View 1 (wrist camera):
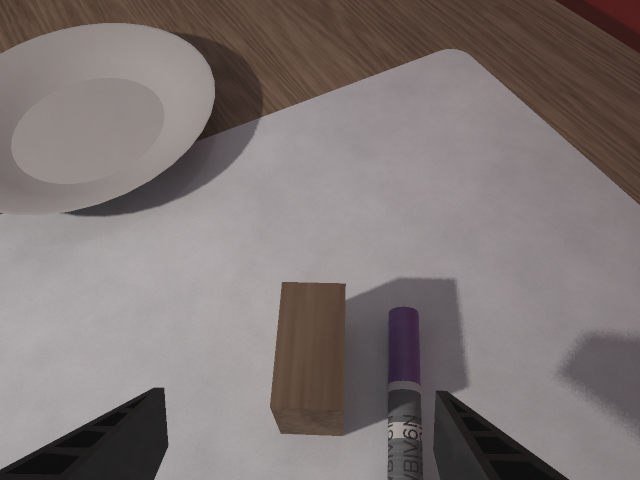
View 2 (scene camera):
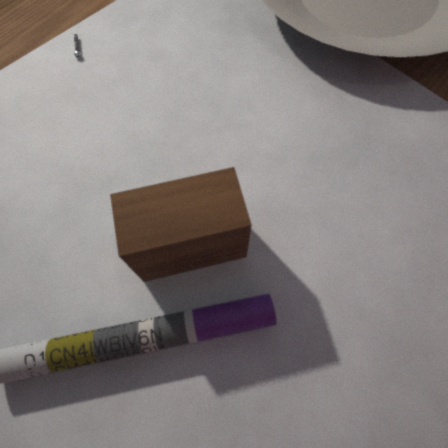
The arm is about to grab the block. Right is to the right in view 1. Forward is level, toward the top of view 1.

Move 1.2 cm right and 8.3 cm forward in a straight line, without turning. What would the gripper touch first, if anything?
Nothing
